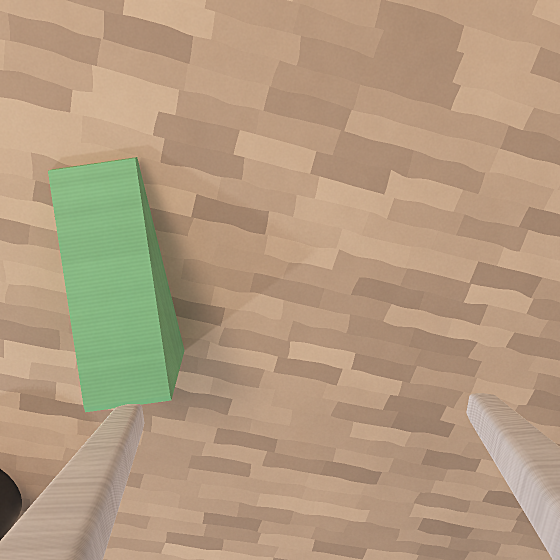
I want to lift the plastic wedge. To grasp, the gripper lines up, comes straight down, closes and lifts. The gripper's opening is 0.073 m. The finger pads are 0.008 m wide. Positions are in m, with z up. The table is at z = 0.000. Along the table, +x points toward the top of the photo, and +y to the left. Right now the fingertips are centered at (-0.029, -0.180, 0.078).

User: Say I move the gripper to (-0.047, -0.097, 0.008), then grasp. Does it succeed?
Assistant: No
